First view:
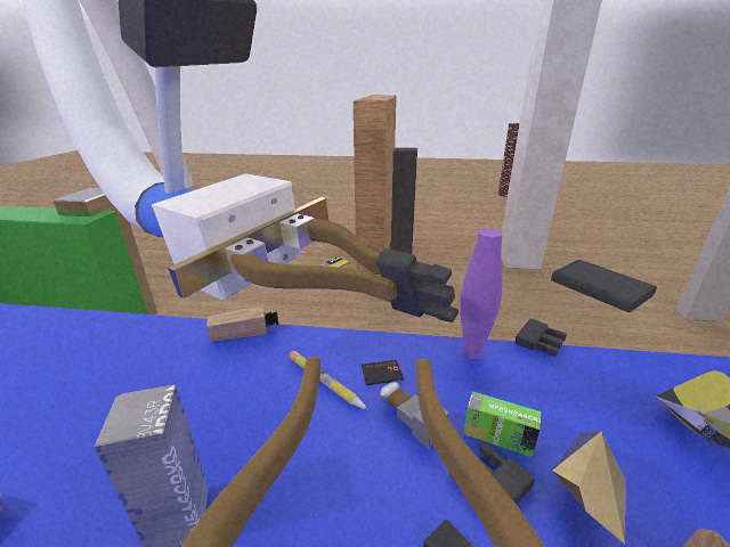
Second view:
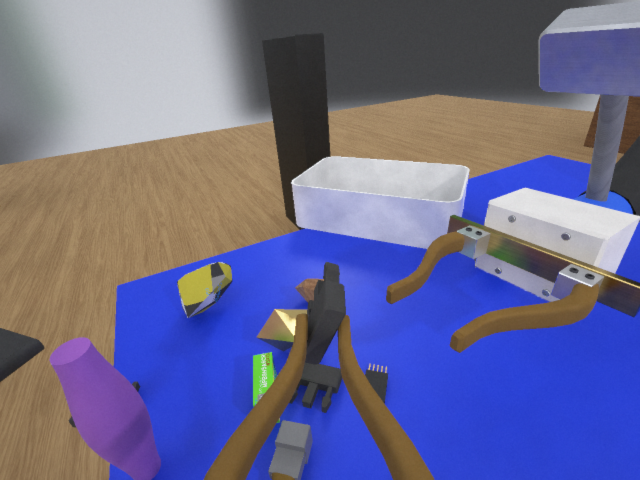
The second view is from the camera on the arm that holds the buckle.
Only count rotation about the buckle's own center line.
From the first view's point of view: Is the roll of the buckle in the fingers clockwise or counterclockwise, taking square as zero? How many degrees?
Counterclockwise, 18°
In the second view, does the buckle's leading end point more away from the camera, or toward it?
Away
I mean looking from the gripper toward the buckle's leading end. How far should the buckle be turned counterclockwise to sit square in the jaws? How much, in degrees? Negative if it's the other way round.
18
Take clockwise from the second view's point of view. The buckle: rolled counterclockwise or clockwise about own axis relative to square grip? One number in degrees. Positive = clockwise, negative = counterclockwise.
18
